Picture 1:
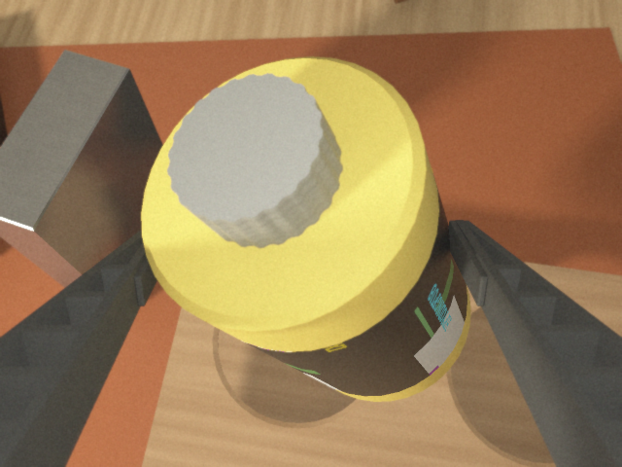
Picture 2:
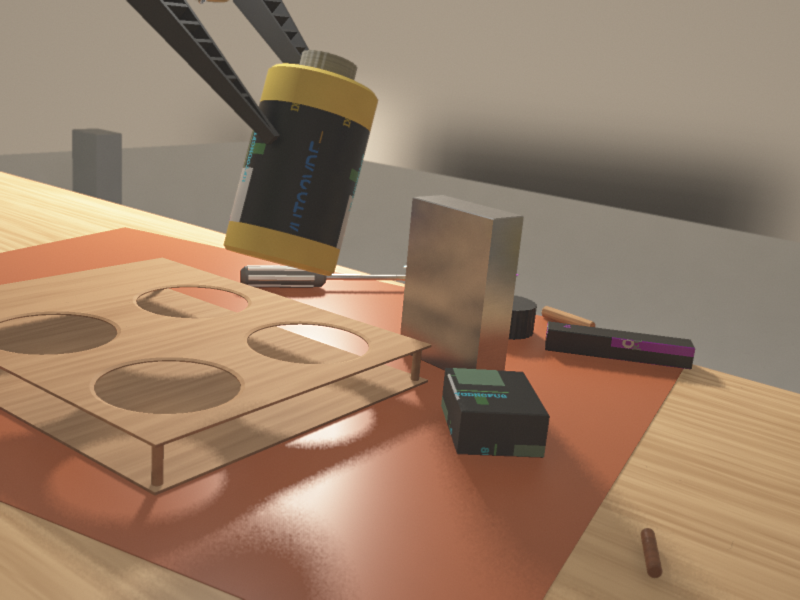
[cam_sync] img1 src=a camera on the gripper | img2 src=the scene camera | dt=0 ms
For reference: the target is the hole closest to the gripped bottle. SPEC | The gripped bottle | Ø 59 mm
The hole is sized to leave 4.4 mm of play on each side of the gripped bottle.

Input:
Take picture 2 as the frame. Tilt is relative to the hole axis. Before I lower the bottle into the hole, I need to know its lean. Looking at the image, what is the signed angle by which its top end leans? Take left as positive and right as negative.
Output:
-11.0°
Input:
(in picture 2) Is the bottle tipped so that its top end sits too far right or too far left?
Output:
right
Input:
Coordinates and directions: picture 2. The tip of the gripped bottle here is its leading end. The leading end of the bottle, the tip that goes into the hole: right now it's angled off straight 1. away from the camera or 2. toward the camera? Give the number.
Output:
2
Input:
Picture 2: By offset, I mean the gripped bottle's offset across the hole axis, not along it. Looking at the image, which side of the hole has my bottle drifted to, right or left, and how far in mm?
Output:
Left, 18.4 mm
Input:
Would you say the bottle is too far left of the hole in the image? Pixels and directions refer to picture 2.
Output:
Yes
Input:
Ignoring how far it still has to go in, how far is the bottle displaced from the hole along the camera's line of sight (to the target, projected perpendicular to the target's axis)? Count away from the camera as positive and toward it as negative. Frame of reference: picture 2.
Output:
-22.1 mm
